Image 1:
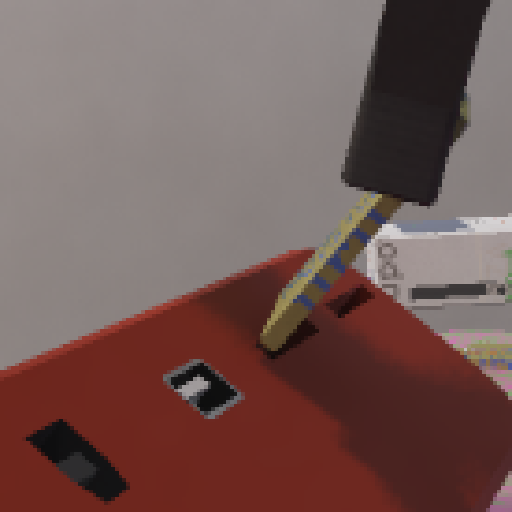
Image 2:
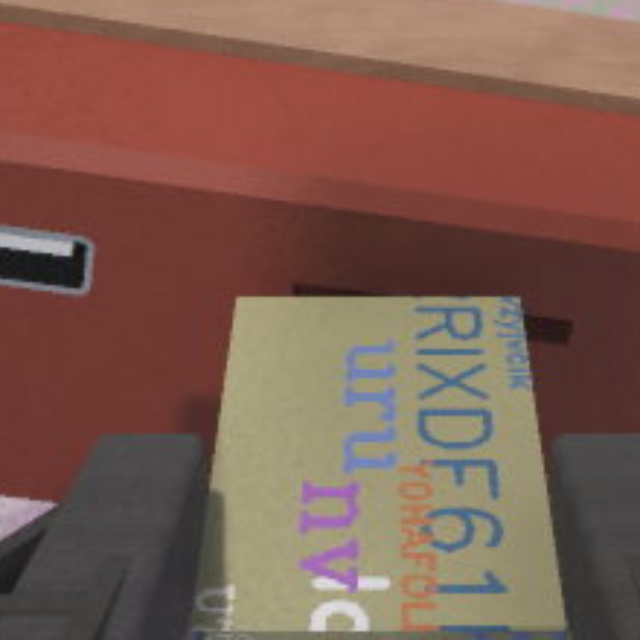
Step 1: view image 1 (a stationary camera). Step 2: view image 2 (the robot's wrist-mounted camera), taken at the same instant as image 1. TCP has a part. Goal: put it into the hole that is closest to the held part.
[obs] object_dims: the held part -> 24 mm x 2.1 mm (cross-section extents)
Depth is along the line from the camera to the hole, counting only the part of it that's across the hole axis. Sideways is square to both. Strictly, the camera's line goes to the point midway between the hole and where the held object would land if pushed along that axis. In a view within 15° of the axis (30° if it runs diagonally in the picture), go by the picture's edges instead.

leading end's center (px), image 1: [277, 321]
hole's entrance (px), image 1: [288, 337]
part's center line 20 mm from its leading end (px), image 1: [392, 187]
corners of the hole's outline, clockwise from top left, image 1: [253, 344], [303, 316], [320, 330], [272, 360]
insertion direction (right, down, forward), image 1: [-0.57, 0.79, 0.22]
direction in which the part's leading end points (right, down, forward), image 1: [-0.60, 0.77, 0.22]
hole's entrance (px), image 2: [432, 314]
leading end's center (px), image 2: [378, 305]
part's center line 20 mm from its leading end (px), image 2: [378, 491]
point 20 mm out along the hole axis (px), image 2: [440, 488]
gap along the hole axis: 1.8 mm
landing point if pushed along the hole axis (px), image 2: [378, 292]
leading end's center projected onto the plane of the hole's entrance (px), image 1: [267, 334]

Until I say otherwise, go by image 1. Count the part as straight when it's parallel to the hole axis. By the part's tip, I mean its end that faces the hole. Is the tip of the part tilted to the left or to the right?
The tip is tilted to the left.

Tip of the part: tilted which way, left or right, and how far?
2° to the left

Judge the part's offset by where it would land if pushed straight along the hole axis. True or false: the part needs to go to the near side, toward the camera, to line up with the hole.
False

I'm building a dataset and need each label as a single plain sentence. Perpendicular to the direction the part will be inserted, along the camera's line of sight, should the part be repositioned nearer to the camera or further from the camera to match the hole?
It should be repositioned further from the camera.

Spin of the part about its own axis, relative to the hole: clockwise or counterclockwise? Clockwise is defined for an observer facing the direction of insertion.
counterclockwise
